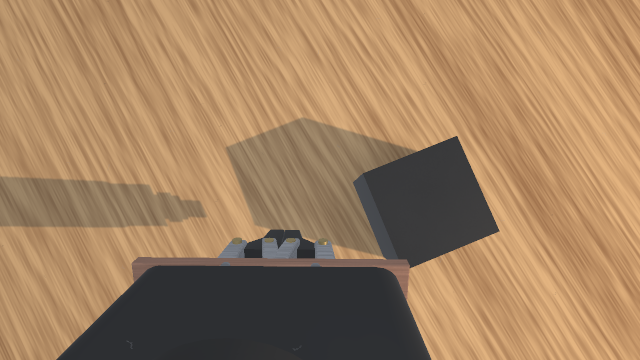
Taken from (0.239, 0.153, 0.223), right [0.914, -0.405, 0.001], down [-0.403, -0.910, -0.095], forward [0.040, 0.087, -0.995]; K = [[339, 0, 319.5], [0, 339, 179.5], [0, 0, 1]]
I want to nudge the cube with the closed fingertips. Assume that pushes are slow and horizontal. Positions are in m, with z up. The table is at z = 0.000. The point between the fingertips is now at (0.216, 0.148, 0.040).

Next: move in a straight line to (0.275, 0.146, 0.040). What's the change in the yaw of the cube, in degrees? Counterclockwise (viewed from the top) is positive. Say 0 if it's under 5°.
-6
